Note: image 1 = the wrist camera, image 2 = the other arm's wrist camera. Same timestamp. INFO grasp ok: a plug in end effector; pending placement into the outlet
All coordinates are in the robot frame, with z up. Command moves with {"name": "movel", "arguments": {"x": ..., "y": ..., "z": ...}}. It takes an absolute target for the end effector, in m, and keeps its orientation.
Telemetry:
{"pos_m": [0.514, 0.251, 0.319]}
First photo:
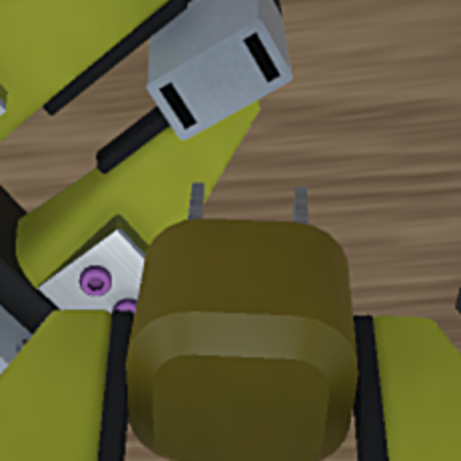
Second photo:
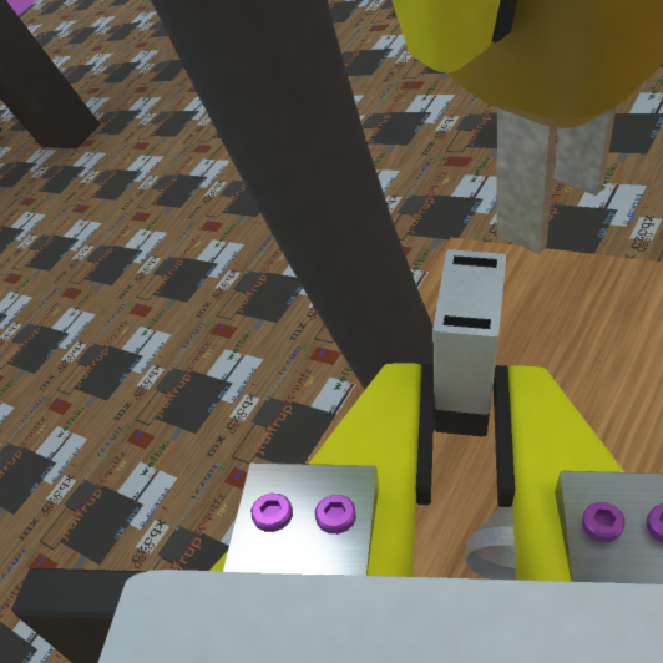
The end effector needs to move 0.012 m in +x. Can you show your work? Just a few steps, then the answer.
Now at [0.514, 0.251, 0.319]
Move by [0.012, 0.000, 0.000]
x: 0.514 + 0.012 = 0.526
y: 0.251 + 0.000 = 0.251
z: 0.319 + 0.000 = 0.319
So: {"name": "movel", "arguments": {"x": 0.526, "y": 0.251, "z": 0.319}}
